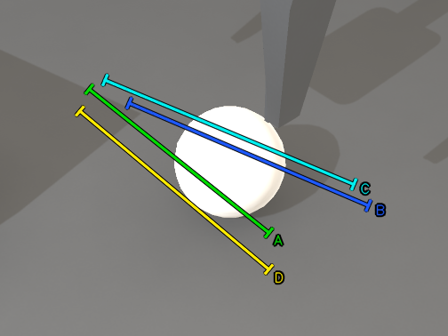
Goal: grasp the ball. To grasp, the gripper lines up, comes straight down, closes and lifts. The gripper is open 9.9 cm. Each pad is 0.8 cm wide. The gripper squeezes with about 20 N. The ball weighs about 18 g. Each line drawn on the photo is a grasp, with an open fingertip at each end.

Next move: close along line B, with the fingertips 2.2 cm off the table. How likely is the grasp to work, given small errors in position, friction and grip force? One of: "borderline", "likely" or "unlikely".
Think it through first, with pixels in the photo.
Open fingertips: [129, 103] and [368, 205]
Way in: clear.
The fingers overlap it by 1.6 cm from their tips.
Width at the pads: 3.7 cm
Once gripped, the pads press on it about 10° from head-on.
Weight: about 18 g
Center of mass: [230, 162], 0.4 cm horizontally from the middle of where it's gripped
The pads can hold that.
Answer: likely
